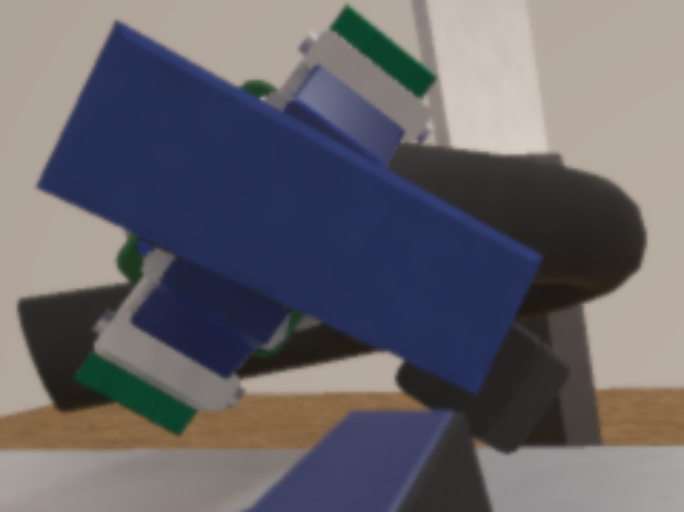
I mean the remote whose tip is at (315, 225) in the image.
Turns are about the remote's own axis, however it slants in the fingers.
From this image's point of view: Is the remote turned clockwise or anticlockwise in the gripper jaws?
Anticlockwise
